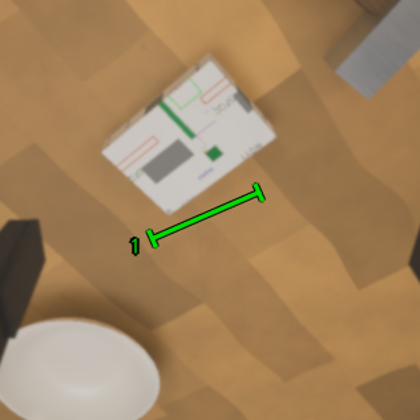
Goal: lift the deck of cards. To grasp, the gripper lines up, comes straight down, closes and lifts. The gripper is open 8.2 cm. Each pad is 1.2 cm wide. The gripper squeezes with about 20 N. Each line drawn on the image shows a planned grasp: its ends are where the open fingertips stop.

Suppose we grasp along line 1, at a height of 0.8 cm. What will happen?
The fingers miss it, and close on air.
